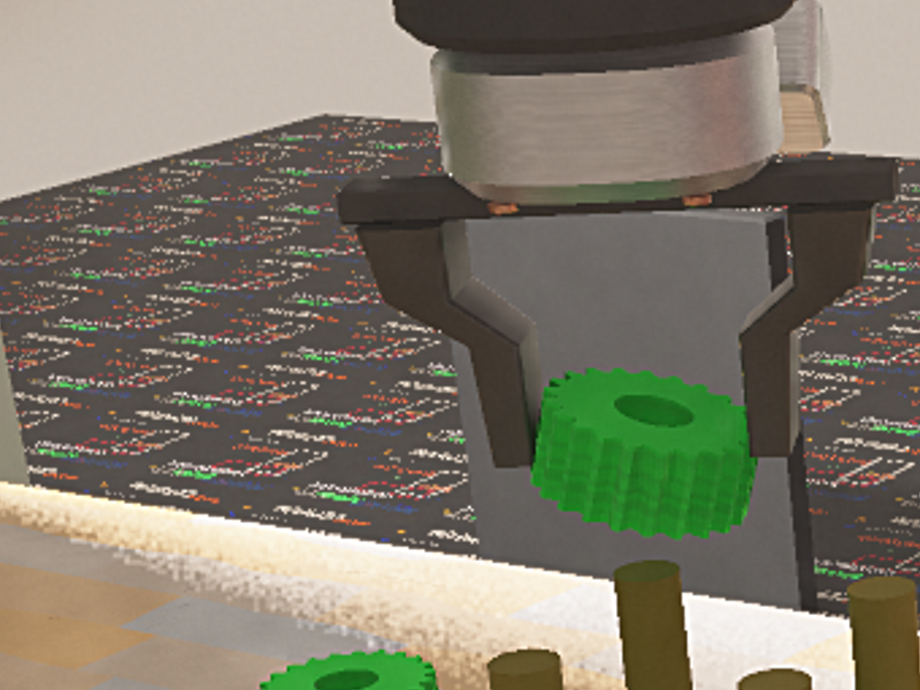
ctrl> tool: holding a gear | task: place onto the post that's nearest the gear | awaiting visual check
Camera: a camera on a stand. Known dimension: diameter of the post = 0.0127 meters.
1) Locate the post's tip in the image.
[646, 571]
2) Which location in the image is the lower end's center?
[639, 492]
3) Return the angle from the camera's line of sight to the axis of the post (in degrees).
71°
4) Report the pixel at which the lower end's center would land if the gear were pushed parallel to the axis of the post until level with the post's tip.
[647, 571]
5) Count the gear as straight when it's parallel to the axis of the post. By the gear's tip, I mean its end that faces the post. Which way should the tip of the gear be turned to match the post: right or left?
Right
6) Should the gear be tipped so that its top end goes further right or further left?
left
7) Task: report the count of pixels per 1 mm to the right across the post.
5.3
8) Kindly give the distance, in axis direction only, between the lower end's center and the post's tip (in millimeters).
16 mm
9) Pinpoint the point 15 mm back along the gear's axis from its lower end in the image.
[652, 419]
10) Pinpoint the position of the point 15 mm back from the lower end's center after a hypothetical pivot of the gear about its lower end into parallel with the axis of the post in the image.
[630, 416]
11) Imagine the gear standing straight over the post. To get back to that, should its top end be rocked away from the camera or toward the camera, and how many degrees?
Away from the camera, 6 degrees.
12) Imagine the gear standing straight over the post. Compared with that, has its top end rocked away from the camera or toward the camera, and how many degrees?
Toward the camera, 6 degrees.
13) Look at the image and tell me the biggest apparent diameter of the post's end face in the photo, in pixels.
67 px
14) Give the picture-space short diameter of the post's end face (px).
21 px
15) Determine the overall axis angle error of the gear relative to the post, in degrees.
16°
